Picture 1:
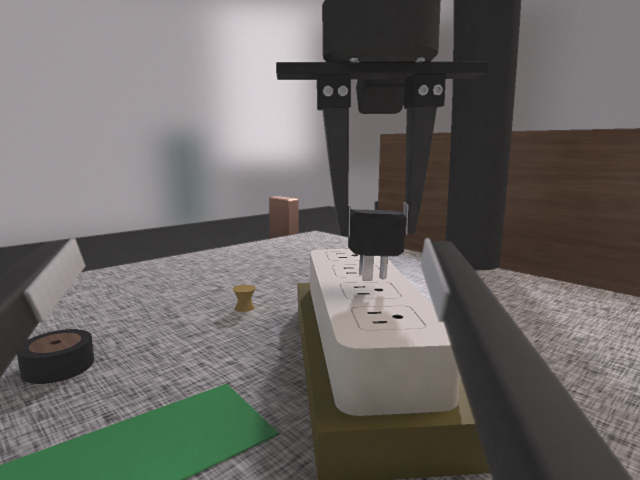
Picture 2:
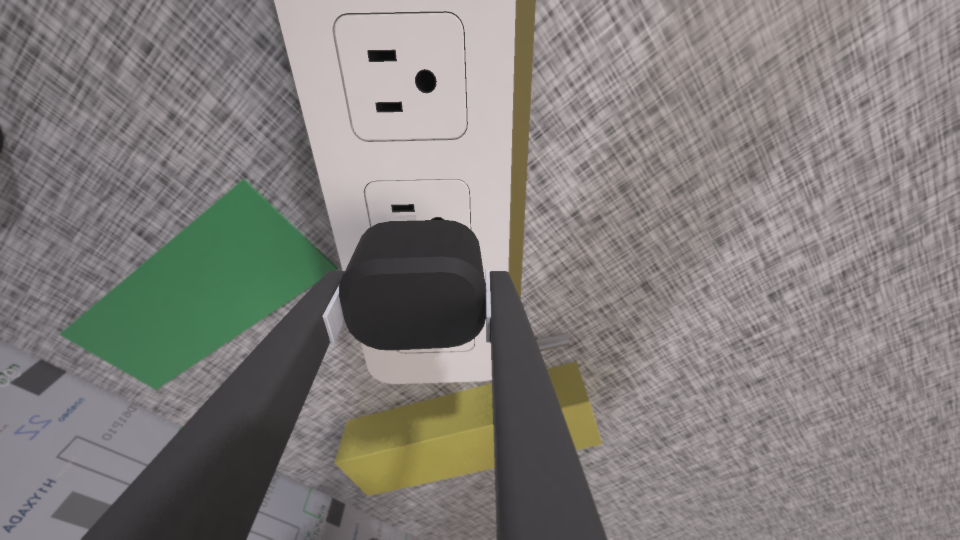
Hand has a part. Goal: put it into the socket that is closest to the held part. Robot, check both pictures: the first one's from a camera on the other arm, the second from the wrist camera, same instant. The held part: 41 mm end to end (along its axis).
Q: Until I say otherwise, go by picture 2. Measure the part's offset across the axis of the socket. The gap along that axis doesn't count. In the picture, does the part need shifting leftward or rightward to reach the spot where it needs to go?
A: It needs shifting leftward.
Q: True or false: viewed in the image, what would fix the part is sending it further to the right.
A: False
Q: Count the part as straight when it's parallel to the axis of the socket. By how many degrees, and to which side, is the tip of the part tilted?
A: 1.8° to the left
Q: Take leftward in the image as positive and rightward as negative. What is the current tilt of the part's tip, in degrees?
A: 1.8°
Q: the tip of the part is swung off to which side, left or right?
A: left
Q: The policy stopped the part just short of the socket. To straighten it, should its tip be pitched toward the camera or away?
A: Its tip should be pitched toward the camera.
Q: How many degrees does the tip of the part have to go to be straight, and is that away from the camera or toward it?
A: 2.6°, toward the camera
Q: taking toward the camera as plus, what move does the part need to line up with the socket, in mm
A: -1 mm
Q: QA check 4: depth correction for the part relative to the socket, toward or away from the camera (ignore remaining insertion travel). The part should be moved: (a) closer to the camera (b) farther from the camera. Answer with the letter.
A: b
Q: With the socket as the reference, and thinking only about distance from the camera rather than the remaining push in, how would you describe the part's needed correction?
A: Further from the camera
